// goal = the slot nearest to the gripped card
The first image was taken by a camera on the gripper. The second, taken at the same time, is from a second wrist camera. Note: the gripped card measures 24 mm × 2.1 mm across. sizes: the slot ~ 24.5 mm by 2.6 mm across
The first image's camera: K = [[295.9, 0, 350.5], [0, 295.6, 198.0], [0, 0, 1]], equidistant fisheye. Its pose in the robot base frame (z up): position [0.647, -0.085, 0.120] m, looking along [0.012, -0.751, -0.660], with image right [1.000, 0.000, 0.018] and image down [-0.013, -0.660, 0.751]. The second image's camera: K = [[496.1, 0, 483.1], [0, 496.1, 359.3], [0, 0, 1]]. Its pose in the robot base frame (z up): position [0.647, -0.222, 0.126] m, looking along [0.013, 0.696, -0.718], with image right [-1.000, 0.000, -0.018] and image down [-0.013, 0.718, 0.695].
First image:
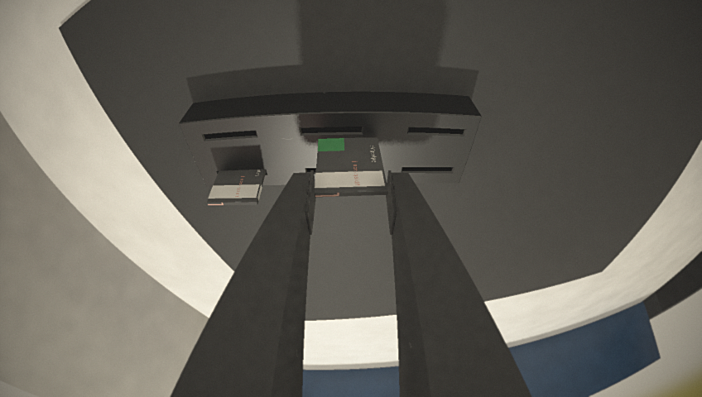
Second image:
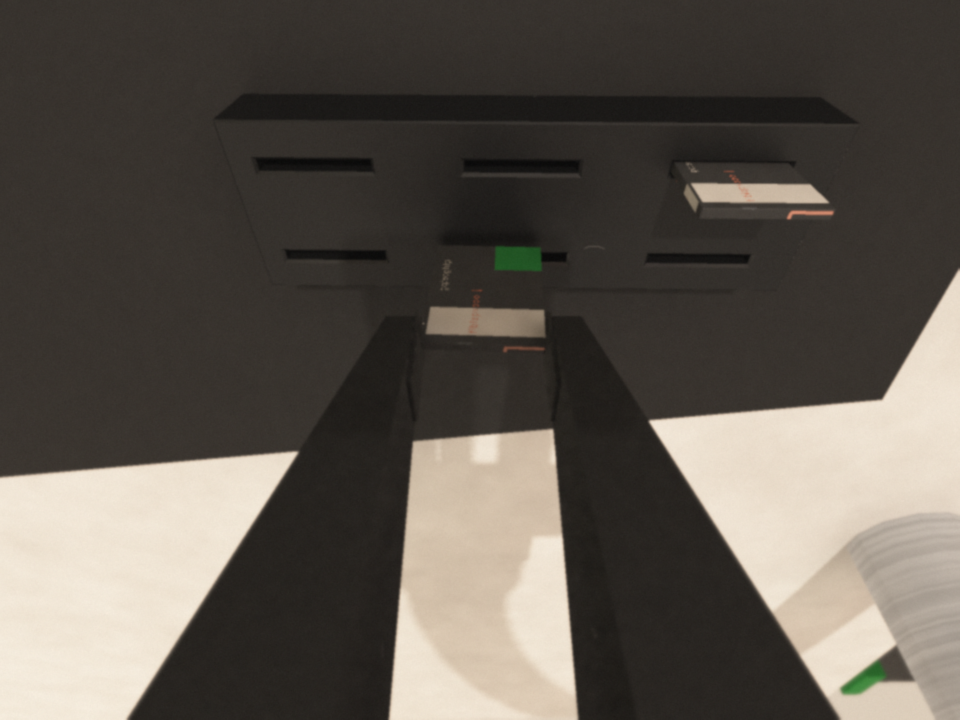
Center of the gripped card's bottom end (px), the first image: (347, 139)
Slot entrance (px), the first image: (331, 130)
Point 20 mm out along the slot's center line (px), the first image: (329, 163)
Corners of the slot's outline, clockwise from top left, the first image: (301, 129), (361, 127), (361, 133), (301, 134)
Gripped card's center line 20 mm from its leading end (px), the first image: (349, 170)
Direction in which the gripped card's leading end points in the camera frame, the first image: [-0.04, -0.70, 0.71]
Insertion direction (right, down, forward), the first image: [-0.02, -0.75, 0.66]
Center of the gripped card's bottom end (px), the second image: (488, 249)
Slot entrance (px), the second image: (516, 258)
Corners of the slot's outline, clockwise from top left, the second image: (465, 253), (567, 254), (566, 263), (466, 262)
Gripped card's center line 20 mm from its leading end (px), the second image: (485, 306)
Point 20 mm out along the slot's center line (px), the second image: (519, 309)
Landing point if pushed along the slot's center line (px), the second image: (488, 245)
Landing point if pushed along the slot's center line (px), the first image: (347, 137)
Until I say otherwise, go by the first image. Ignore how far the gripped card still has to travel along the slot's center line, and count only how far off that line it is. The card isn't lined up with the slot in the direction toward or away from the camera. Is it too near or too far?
Too far
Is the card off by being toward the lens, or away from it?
Away from the lens, 3.2 mm.
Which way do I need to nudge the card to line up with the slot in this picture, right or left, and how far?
Left, 6.8 mm
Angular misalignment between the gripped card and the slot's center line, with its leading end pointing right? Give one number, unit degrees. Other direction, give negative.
-1
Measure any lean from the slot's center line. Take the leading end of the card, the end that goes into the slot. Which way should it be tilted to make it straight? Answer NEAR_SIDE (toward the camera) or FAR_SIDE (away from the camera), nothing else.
NEAR_SIDE
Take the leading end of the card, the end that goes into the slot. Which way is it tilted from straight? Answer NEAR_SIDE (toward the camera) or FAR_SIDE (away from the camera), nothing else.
FAR_SIDE
